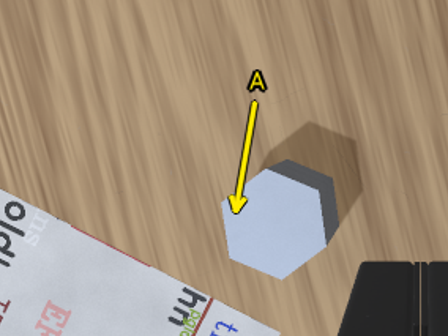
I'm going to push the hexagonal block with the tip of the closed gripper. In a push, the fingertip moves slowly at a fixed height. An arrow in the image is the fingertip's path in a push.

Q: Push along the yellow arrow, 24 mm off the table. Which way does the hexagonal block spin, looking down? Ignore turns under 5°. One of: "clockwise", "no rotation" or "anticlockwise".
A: anticlockwise
